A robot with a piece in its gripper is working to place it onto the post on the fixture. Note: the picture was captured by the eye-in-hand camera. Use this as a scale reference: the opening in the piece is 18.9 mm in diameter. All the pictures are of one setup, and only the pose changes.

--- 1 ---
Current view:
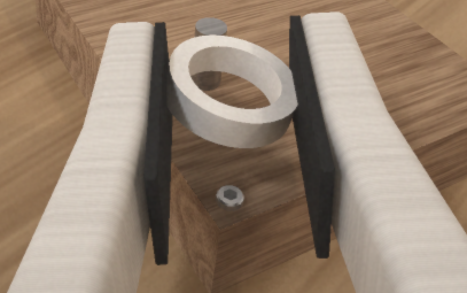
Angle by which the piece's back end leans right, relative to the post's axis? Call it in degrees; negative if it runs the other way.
+9

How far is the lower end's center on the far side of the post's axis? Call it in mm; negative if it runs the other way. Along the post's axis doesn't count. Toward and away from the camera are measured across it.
-28.5

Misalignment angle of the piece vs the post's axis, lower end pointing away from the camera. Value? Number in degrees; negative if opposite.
-2

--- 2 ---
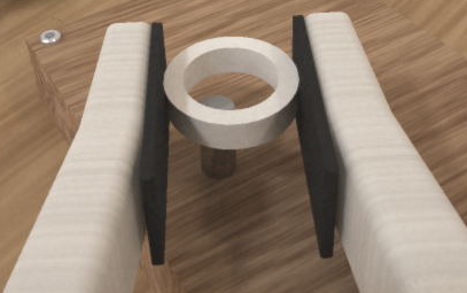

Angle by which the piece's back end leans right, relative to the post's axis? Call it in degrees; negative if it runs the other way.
0

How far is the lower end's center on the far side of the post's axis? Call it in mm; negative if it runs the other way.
+1.1

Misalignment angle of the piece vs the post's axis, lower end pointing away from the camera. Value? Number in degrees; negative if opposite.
0

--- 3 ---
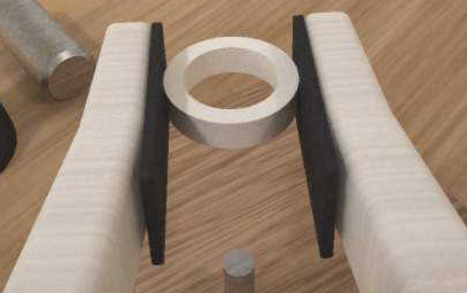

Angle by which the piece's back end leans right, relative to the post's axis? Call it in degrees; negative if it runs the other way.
0

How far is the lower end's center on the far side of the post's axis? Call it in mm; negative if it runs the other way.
0.0

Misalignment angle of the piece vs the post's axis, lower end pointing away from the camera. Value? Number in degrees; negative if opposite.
0

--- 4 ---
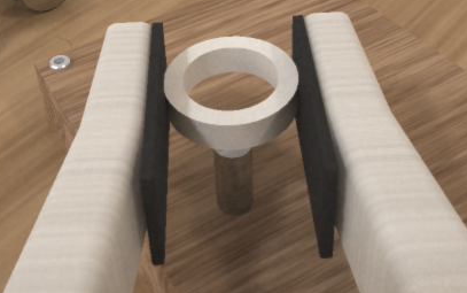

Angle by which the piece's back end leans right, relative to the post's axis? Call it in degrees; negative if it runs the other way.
-1

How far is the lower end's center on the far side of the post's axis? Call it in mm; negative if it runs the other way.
+7.8

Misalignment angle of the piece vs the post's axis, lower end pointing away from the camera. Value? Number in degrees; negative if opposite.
+1

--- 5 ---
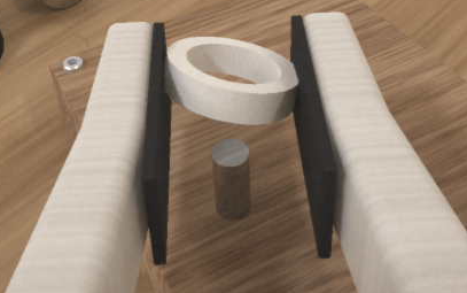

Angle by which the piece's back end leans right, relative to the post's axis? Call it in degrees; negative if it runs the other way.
+14

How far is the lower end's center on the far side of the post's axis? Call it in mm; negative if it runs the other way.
+4.6

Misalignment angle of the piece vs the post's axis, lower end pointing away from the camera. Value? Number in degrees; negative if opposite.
-17

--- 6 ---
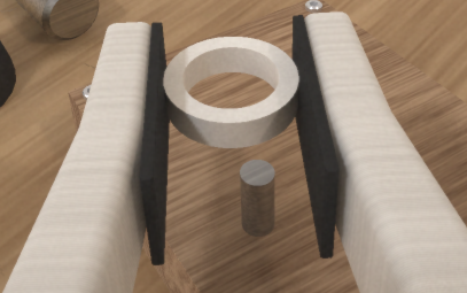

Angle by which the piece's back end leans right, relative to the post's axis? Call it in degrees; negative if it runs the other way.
0

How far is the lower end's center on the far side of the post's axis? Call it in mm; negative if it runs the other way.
-1.4

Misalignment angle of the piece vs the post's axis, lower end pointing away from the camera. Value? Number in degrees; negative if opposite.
0

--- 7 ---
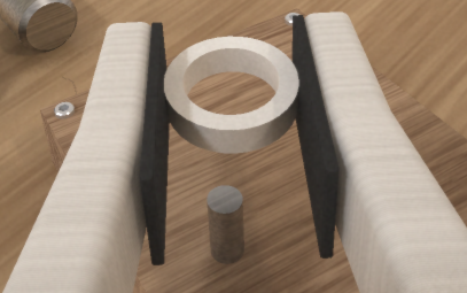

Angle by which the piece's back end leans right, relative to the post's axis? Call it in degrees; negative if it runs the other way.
0

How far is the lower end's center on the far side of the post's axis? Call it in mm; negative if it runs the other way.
+5.1

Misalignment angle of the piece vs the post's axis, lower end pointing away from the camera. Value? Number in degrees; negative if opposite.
+4

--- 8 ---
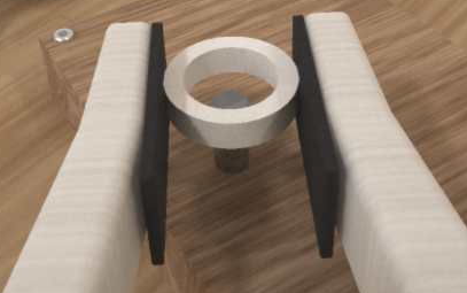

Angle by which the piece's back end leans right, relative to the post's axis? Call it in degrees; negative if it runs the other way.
0

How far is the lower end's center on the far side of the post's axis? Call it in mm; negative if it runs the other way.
-1.7

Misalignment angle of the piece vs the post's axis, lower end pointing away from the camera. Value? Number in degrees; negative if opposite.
0
